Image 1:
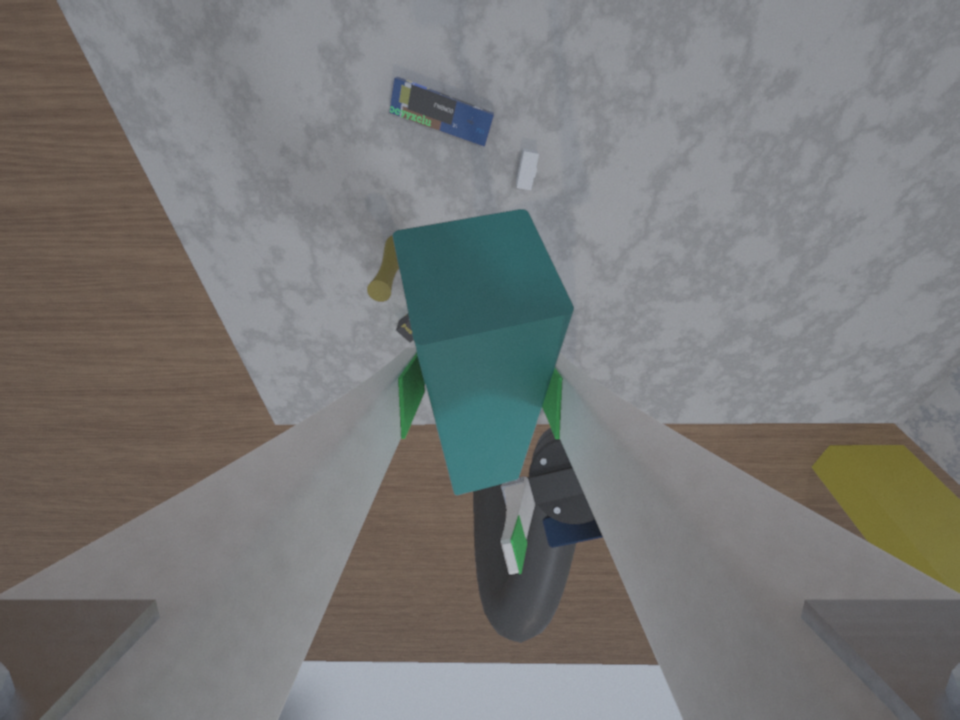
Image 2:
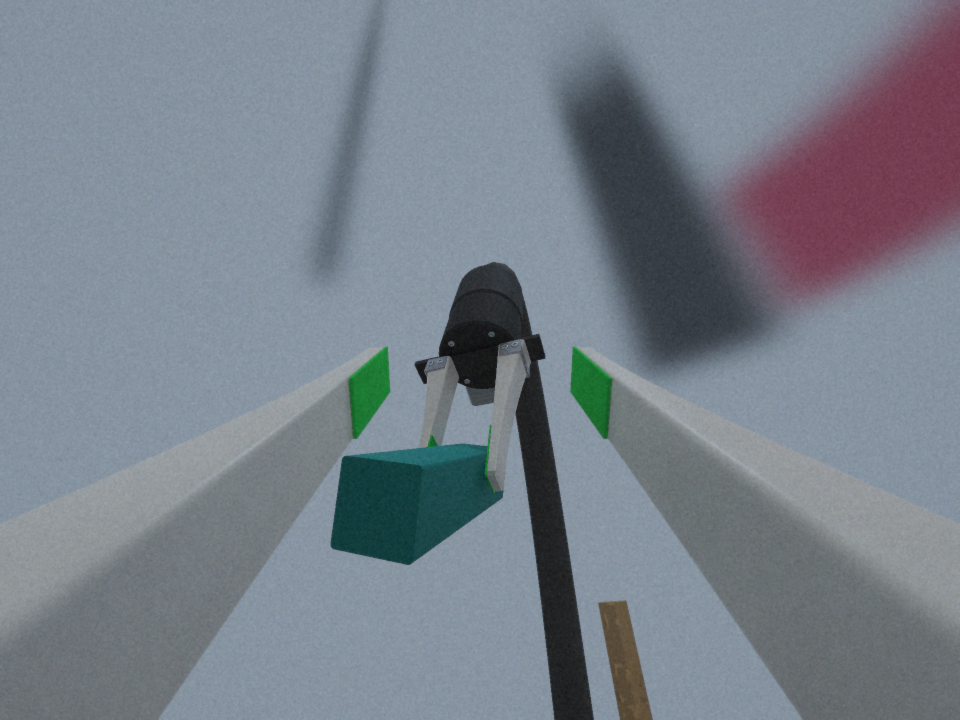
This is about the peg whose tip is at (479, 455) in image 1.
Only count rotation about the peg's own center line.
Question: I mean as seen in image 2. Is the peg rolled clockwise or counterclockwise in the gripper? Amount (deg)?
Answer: clockwise, 14°
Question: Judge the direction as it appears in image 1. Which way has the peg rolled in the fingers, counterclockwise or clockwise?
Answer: counterclockwise
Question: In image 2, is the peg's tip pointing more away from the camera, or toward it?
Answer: toward
